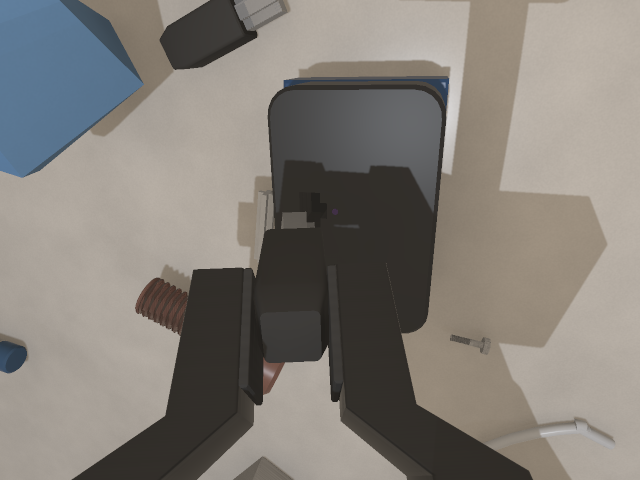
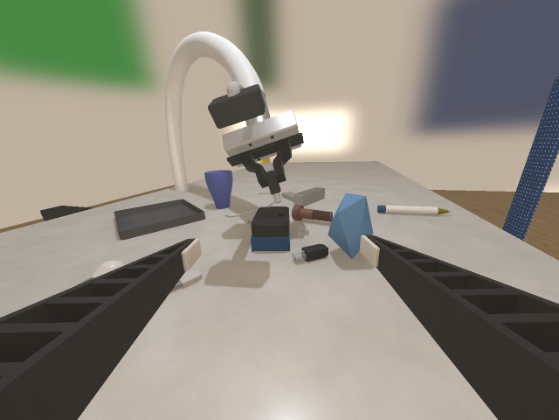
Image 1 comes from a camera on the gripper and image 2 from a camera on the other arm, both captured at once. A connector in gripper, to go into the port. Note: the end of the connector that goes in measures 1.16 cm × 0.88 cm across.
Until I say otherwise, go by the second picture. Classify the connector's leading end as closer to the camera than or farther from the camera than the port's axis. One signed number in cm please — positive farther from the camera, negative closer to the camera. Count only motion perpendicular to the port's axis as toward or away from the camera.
-0.08
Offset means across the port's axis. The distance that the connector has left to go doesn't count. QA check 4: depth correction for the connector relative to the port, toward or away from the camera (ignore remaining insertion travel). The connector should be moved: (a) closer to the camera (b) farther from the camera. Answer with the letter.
b
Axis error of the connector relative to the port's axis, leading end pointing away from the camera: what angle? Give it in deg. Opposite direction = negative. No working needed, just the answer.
-4
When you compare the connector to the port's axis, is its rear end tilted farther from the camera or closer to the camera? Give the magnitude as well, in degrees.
Farther, 4°
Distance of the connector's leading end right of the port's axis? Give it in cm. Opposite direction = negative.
-0.12
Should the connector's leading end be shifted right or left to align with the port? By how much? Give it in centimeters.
Right, 0.12 cm
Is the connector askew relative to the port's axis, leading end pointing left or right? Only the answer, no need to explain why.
Right
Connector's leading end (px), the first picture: (295, 230)
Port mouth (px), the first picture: (309, 210)
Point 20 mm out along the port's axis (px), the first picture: (292, 232)
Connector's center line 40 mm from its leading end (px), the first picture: (292, 313)
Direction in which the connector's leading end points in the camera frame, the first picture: [-0.04, -0.44, 0.90]
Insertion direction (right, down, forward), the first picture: [0.23, -0.39, 0.89]
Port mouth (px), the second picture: (280, 214)
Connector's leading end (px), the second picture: (279, 202)
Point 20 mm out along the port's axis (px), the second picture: (280, 202)
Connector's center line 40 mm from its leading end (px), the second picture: (271, 176)
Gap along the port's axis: 2.04 cm
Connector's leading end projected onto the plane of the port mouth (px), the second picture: (279, 214)
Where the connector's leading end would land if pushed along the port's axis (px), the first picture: (313, 207)
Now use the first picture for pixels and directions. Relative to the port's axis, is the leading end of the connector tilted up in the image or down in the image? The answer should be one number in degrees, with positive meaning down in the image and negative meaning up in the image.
-3
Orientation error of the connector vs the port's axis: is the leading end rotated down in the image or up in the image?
Up
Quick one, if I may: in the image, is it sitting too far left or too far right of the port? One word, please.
right
